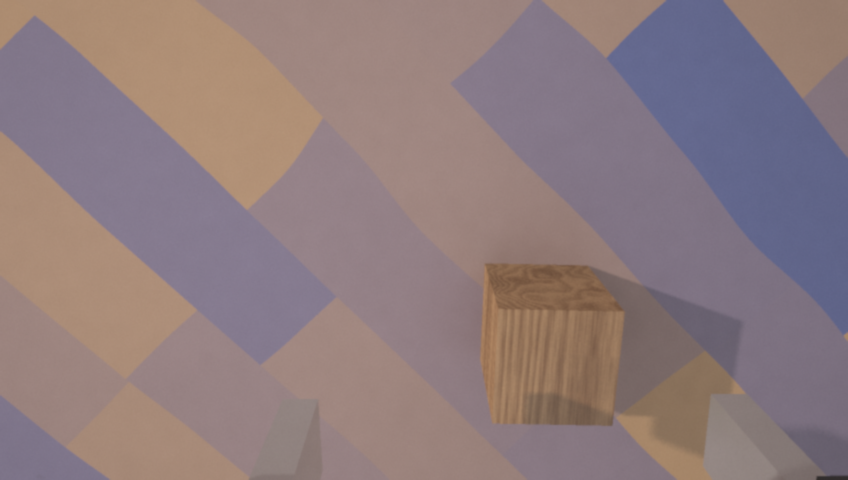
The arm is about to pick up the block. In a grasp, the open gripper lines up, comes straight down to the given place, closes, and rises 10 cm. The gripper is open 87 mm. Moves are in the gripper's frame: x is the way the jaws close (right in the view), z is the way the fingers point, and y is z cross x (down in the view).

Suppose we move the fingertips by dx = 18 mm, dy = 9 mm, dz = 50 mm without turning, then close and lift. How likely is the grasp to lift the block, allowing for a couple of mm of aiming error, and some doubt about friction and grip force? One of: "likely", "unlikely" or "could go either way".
could go either way

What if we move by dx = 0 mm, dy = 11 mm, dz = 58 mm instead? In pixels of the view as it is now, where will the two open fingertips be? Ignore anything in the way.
(350, 362) and (625, 358)

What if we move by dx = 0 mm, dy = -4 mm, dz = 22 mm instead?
(333, 369) and (670, 365)

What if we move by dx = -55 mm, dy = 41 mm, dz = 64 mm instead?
(195, 438) and (452, 435)

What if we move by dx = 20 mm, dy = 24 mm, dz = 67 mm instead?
(414, 387) and (673, 384)

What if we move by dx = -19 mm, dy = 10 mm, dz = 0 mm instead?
(239, 469) and (615, 465)

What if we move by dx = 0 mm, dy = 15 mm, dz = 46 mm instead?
(347, 393) and (636, 390)

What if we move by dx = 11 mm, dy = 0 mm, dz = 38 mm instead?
(380, 358) and (688, 355)
